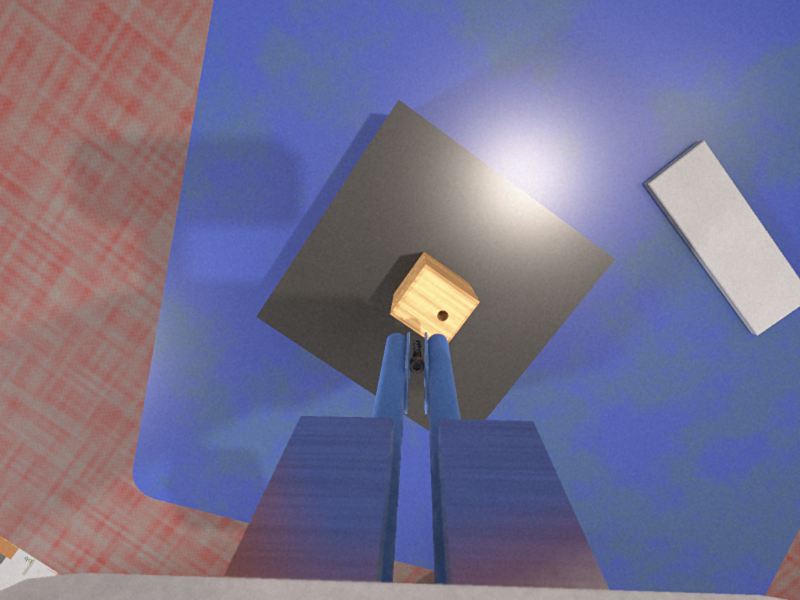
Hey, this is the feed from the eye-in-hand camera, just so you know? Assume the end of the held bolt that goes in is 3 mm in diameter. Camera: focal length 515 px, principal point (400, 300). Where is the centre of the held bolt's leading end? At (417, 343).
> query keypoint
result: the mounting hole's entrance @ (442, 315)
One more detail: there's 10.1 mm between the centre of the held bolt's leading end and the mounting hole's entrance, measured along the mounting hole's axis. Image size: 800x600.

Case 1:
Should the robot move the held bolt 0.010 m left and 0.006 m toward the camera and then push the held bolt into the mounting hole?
Not yet. That move goes the wrong way. Shift the held bolt 0.010 m right and 0.006 m toward the camera. Then guide it straight in.
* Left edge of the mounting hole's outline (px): (437, 316)
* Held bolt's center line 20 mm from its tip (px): (416, 365)
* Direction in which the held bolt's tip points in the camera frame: [0.04, -0.25, 0.97]
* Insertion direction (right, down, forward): [0.03, -0.22, 0.97]
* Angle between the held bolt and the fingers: 0°
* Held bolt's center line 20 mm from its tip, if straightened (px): (417, 363)
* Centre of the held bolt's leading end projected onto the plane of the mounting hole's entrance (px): (417, 334)
